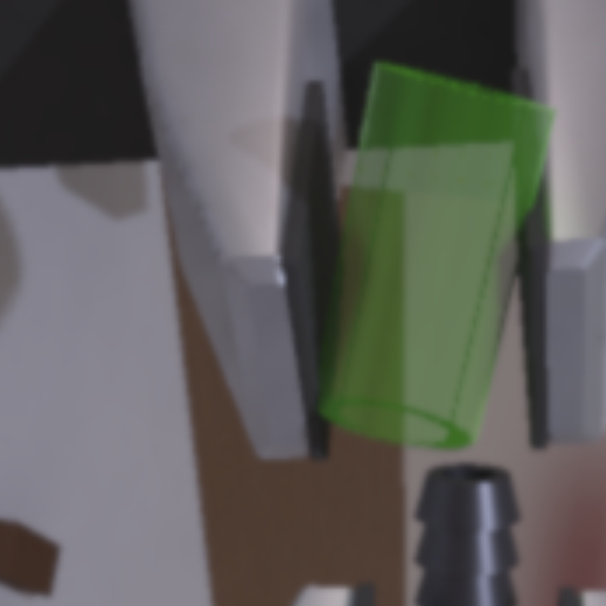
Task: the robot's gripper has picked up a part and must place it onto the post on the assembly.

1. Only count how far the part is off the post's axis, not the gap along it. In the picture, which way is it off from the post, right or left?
left

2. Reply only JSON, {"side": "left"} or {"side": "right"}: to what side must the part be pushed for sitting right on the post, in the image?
{"side": "right"}

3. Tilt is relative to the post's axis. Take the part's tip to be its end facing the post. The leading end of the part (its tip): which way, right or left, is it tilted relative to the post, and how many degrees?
Left, 12°

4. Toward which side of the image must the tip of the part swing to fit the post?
Right

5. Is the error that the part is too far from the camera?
Yes

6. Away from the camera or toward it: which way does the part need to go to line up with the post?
toward
